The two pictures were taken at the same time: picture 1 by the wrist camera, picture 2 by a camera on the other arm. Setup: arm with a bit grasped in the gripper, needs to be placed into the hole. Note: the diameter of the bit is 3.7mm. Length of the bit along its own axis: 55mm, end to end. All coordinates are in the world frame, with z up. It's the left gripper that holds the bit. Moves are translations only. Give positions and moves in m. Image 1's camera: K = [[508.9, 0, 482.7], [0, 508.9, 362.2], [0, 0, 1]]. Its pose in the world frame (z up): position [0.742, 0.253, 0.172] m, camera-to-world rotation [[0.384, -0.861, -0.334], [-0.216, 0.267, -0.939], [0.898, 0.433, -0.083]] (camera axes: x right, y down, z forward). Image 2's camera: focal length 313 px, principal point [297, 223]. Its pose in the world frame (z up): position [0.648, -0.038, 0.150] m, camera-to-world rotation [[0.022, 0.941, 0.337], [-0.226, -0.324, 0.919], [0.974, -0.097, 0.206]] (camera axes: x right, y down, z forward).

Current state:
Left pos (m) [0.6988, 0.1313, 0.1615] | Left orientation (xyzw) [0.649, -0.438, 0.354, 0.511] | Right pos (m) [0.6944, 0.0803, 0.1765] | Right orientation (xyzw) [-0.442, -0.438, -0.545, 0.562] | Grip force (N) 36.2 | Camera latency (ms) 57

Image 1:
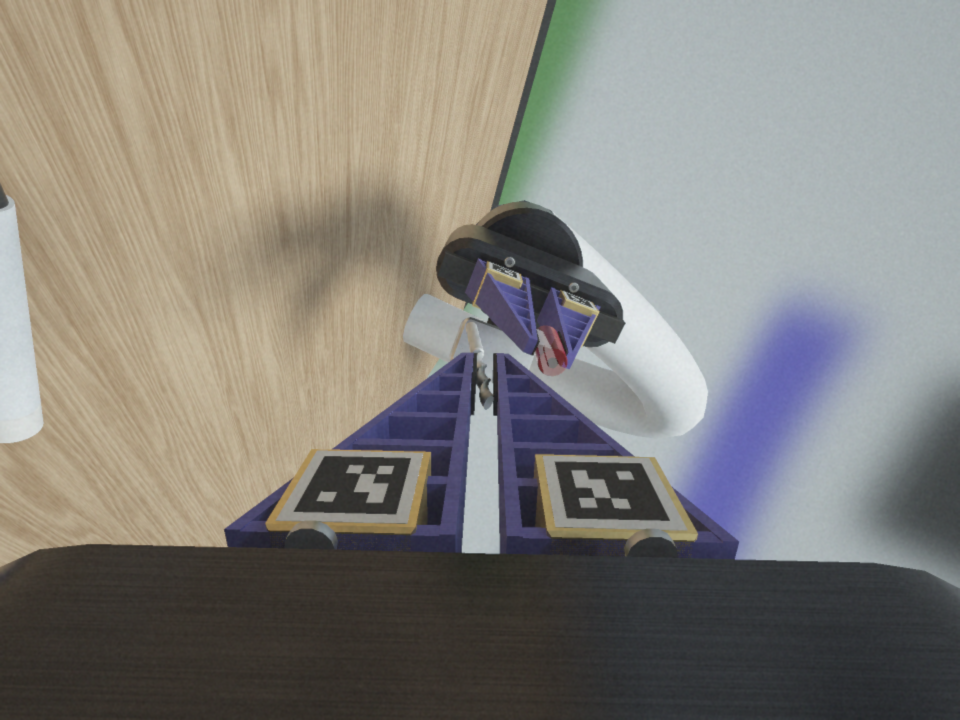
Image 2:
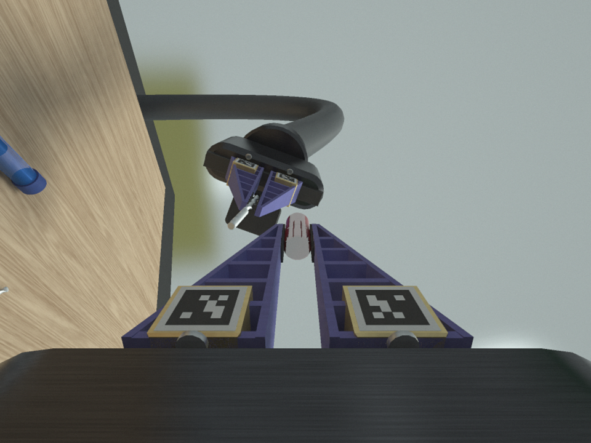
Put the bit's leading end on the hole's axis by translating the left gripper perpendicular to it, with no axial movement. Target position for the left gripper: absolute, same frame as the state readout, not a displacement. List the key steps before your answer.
Now at [0.6988, 0.1313, 0.1615]
Move by [-0.0021, -0.0068, 0.0292]
x: 0.6988 - 0.0021 = 0.6967
y: 0.1313 - 0.0068 = 0.1245
z: 0.1615 + 0.0292 = 0.1907
Final answer: [0.6967, 0.1245, 0.1907]
